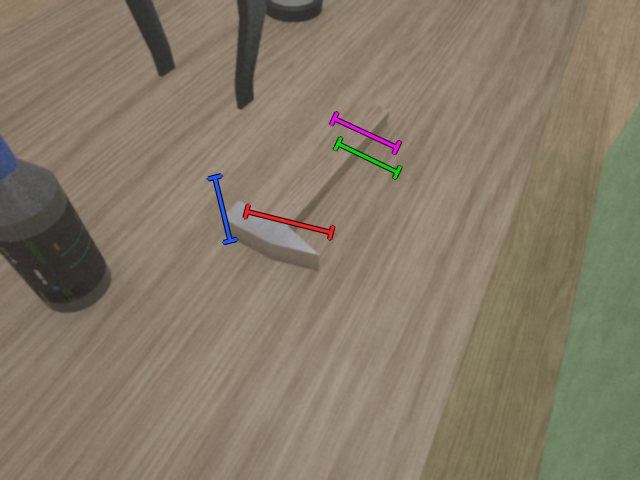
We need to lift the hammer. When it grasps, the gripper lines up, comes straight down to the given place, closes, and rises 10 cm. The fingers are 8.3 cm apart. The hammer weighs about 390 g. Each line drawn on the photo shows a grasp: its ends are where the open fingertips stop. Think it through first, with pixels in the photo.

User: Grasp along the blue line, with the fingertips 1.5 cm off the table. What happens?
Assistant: Open fingertips: [214, 177] and [230, 240]
Way in: clear.
The fingers overlap it by 0.9 cm from their tips.
They meet a corner or a slope.
That's too steep for friction to hold.
Answer: It slips out as the fingers close.
